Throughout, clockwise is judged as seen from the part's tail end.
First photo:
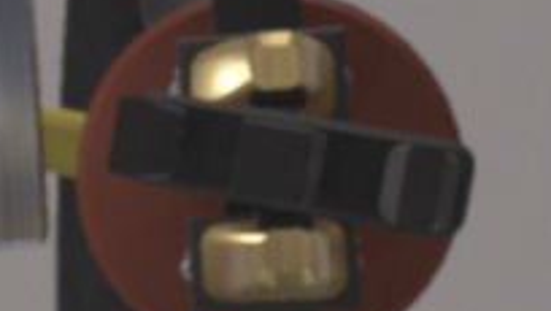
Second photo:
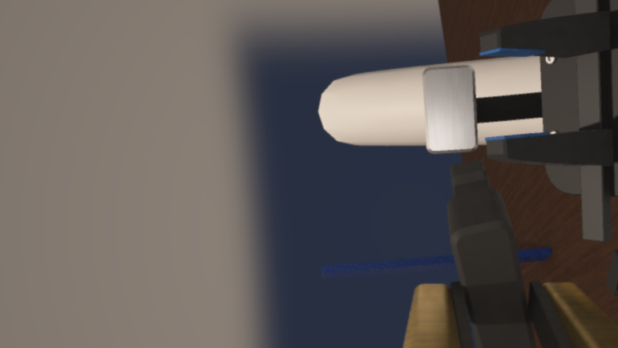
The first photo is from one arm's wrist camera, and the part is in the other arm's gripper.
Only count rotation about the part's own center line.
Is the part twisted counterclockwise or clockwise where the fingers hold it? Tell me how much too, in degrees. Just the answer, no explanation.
Counterclockwise, 14 deg

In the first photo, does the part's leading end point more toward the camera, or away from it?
Toward

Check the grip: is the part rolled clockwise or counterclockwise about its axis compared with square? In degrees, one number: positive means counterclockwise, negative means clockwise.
14
